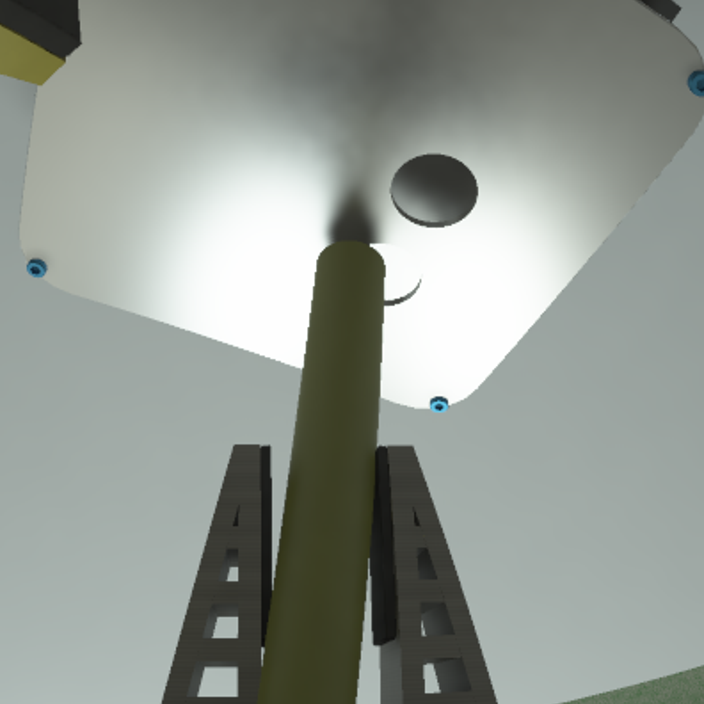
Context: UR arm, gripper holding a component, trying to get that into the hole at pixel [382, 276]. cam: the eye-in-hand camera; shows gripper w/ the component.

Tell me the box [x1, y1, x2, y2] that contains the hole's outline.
[342, 243, 421, 306]
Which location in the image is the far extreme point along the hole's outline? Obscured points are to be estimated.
[379, 306]
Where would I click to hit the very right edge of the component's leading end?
[385, 268]
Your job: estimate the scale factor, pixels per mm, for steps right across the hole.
5.1
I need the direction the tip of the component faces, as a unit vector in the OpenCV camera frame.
[0.14, -0.89, 0.44]
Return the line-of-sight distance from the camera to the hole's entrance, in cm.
13.9 cm
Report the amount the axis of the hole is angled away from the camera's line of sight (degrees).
37.0
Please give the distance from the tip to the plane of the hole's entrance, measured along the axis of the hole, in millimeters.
4.7
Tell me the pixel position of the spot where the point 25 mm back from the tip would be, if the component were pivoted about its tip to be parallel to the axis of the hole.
[343, 357]
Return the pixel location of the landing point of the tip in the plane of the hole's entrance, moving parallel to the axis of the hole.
[352, 252]
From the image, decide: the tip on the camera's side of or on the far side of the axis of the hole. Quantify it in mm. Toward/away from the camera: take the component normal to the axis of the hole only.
5.4 mm to the camera's side
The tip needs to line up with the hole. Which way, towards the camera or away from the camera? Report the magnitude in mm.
5.4 mm away
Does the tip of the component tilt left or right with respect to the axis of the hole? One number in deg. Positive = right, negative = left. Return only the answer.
0.2
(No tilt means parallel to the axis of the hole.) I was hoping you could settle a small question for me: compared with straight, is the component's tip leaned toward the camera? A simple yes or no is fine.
Yes
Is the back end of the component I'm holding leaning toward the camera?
No.
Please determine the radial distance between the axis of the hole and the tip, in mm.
8.1
